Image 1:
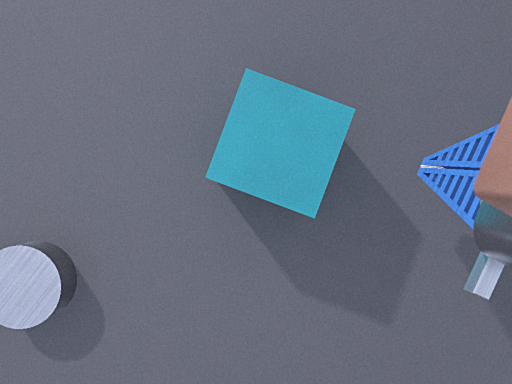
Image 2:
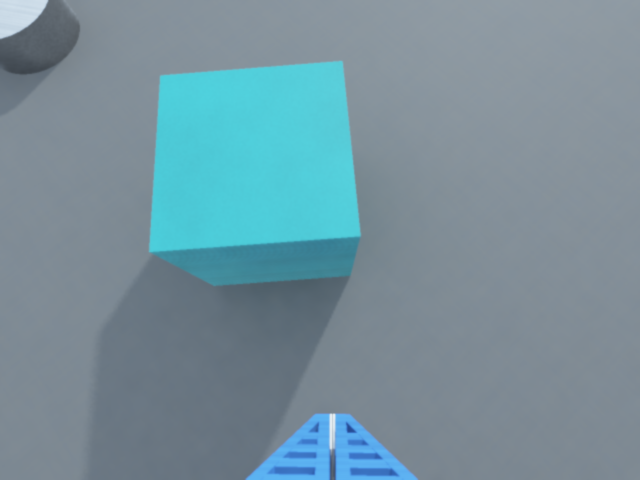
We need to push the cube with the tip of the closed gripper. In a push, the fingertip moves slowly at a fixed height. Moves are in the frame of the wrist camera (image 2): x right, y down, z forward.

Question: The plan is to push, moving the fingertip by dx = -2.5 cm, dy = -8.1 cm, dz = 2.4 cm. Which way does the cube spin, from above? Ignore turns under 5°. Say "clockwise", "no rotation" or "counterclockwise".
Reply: no rotation

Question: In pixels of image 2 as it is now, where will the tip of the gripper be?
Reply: (259, 173)

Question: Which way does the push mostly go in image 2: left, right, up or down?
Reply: up

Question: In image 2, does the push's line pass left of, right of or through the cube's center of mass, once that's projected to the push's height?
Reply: Through it

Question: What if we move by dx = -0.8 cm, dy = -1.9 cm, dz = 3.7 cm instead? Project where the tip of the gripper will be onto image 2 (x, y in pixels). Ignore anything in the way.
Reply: (309, 336)

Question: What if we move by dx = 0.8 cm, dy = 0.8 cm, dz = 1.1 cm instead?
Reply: (357, 441)
